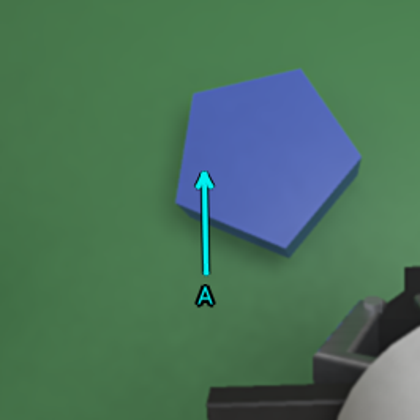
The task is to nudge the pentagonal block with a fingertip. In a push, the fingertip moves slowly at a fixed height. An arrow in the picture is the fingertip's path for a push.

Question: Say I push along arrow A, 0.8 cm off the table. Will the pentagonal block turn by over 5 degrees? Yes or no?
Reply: Yes
